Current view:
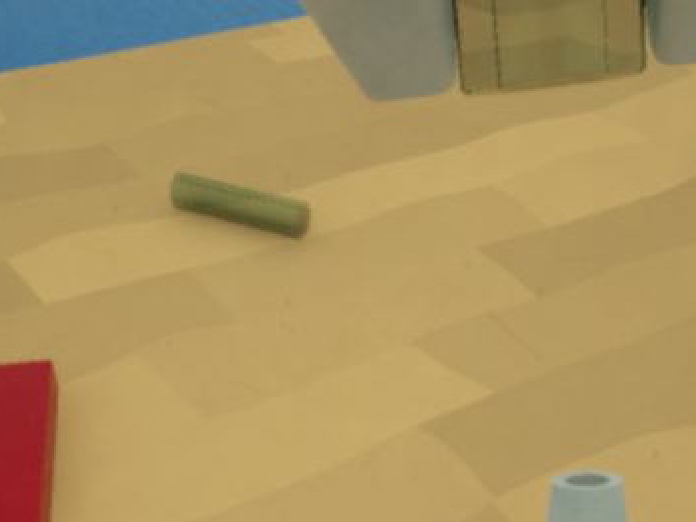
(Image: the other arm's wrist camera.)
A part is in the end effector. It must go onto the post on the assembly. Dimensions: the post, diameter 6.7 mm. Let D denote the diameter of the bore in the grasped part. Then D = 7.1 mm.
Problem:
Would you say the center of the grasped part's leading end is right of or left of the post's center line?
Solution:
Left
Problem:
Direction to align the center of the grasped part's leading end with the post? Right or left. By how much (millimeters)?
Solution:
Right, 2.4 mm
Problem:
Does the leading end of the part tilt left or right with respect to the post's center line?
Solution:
Right
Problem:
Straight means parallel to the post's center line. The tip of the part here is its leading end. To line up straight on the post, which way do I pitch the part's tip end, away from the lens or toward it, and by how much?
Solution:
Toward the lens, 2°
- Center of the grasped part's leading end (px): (553, 84)
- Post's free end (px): (587, 480)
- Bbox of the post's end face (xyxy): [552, 471, 622, 490]
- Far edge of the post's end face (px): (586, 471)
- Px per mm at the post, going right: 13.5
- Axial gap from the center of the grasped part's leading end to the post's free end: 26.9 mm
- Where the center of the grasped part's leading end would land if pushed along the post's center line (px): (555, 483)
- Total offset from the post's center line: 2.5 mm
